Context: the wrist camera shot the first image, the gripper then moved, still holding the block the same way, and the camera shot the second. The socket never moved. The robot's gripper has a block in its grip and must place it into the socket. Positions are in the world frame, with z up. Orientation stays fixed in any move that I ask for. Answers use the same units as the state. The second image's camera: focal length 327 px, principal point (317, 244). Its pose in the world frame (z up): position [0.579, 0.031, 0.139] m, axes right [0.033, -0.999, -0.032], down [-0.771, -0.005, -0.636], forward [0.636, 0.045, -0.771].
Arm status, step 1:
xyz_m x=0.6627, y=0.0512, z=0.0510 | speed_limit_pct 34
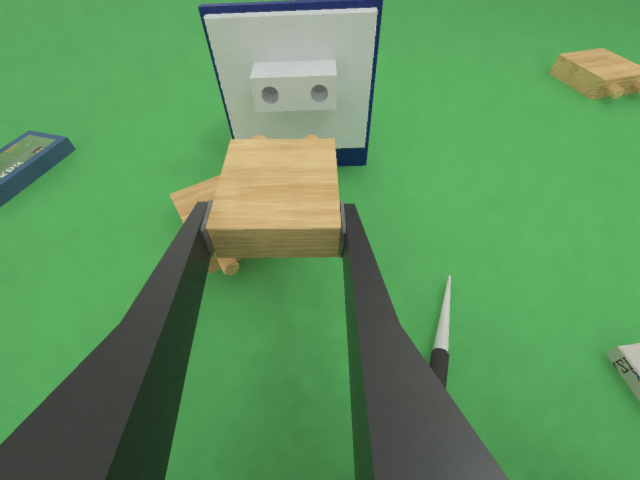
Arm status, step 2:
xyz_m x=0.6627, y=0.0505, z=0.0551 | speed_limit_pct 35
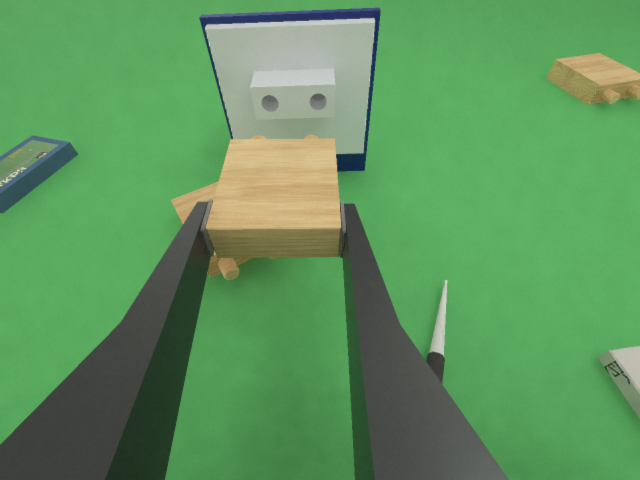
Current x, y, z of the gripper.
x=0.6627, y=0.0505, z=0.0551
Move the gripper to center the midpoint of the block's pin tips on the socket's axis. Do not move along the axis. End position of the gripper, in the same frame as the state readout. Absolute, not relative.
x=0.6628, y=0.0469, z=0.0615
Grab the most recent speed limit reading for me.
35%
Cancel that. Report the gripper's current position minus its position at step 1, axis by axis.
x=0.0000, y=-0.0007, z=0.0041
